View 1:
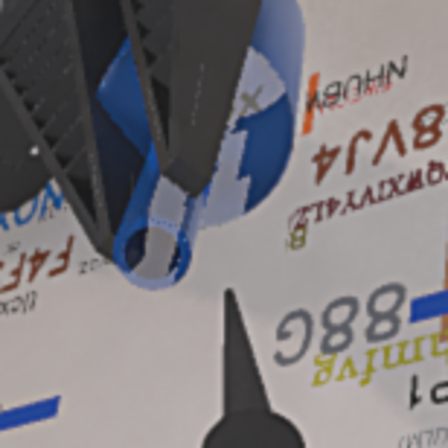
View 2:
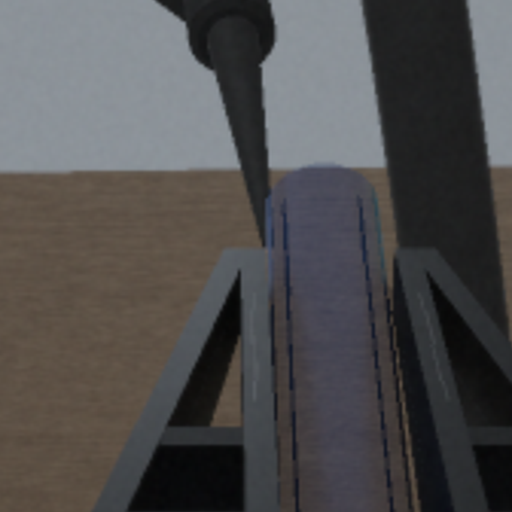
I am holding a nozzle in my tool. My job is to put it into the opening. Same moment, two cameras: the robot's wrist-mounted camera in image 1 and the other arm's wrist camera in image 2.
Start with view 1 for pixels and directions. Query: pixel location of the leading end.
(229, 292)
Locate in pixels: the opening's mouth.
(152, 253)
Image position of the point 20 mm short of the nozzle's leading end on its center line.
(239, 365)
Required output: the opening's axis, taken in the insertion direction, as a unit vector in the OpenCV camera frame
[0.10, -0.42, 0.90]
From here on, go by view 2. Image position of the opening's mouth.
(322, 207)
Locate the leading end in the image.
(268, 243)
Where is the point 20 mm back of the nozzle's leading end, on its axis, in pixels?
(248, 128)
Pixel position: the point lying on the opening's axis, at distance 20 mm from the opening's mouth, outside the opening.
(311, 70)
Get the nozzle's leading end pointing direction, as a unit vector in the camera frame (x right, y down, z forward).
[0.08, 0.51, -0.86]
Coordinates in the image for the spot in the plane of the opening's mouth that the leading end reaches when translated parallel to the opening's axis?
(269, 286)
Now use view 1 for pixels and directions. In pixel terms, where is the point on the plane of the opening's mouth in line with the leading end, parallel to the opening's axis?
(232, 275)
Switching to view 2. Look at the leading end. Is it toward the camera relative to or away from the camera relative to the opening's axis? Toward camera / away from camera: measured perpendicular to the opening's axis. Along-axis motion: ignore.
away
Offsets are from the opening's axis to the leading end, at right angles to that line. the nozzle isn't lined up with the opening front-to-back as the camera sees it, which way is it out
back, away from the camera
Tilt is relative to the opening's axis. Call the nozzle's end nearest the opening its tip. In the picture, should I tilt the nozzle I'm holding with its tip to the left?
Yes
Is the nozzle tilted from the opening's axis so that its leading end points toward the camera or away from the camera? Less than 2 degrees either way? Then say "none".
toward
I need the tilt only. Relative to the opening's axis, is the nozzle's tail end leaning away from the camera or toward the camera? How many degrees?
away, 5 degrees
